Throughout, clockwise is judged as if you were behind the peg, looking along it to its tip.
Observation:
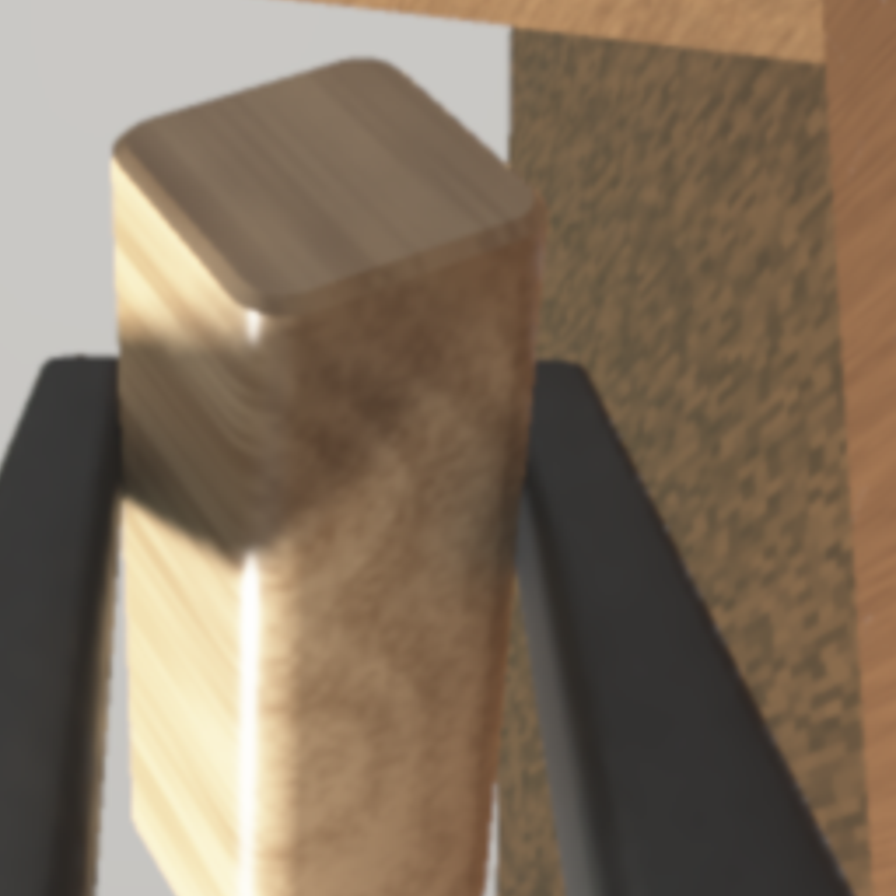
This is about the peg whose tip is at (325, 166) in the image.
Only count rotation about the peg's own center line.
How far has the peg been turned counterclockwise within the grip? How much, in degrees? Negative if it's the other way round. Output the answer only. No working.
-29
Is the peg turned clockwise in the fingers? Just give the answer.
yes
